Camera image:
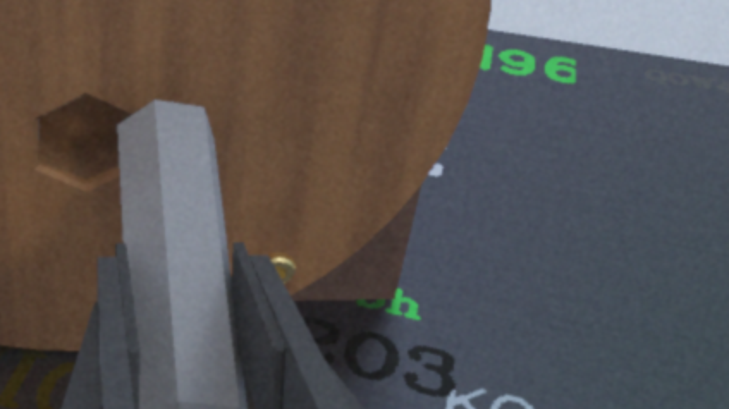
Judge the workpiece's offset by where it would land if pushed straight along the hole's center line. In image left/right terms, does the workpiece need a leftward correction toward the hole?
Yes
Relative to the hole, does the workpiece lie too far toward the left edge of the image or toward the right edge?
It lies too far toward the right edge.
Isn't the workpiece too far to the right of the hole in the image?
Yes
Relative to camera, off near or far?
Near
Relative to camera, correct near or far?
Far
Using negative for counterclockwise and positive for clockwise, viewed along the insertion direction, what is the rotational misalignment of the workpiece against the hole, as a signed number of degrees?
-16°
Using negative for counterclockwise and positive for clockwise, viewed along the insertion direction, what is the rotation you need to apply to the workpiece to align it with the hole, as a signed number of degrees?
+16°
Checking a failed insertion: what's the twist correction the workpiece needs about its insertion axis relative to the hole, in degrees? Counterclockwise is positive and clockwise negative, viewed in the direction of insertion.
-16°
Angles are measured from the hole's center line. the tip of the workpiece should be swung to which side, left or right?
left
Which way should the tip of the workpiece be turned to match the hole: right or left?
Left
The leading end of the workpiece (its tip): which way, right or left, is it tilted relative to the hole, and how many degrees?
Right, 2°
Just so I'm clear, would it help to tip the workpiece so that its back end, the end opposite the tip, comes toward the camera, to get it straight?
Yes
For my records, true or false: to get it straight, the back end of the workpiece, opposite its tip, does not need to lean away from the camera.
True
